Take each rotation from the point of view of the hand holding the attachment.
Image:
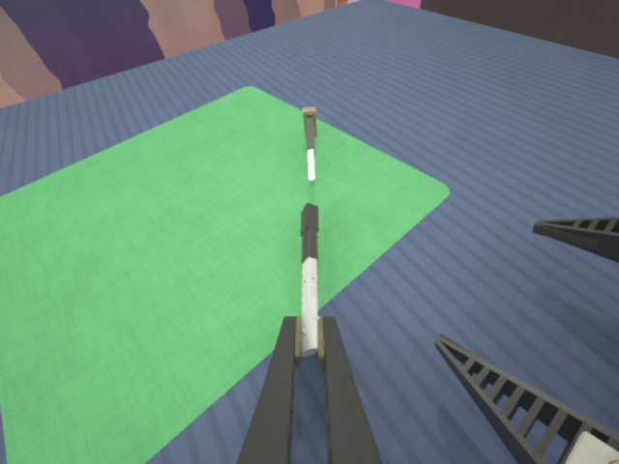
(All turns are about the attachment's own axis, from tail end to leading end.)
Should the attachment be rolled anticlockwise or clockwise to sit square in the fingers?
Anticlockwise
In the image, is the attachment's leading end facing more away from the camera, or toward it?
Away
